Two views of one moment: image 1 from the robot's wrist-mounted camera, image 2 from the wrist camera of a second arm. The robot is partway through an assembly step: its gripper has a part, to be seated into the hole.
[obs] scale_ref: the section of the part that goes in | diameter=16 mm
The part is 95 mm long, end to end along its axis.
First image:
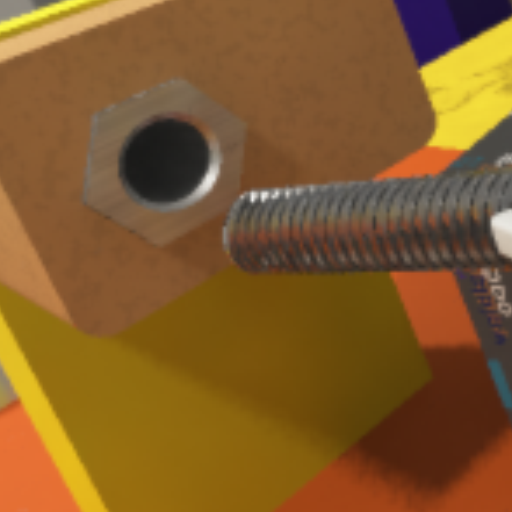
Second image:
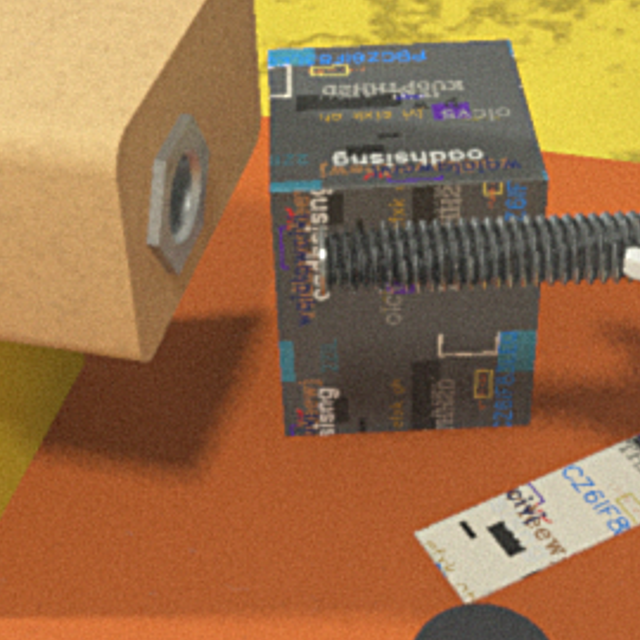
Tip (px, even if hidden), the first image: (256, 231)
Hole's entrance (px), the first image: (171, 161)
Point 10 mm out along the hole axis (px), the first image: (190, 164)
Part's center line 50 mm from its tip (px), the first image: (466, 220)
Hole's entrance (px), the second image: (185, 195)
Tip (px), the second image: (318, 260)
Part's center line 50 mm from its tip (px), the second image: (551, 250)
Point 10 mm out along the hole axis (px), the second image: (230, 201)
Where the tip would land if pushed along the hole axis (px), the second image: (189, 243)
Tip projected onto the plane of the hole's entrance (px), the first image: (194, 215)

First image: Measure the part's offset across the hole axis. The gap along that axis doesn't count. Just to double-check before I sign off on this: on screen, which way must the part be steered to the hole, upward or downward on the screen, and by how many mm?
Upward, 9.8 mm

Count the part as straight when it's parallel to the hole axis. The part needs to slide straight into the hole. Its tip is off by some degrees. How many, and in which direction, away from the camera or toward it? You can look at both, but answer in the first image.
12 degrees, toward the camera.

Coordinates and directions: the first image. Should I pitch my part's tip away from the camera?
Yes.

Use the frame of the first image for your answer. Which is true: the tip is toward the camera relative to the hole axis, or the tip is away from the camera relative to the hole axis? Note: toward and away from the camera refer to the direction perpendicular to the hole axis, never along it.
Away

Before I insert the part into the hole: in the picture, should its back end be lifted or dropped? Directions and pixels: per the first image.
Dropped

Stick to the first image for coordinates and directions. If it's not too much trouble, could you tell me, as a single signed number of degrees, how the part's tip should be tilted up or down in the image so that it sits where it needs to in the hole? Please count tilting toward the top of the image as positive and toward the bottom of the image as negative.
+10°

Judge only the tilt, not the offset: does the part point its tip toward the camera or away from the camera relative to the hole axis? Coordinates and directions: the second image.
Toward

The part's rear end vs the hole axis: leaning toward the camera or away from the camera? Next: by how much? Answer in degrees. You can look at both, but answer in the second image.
Away, 12°
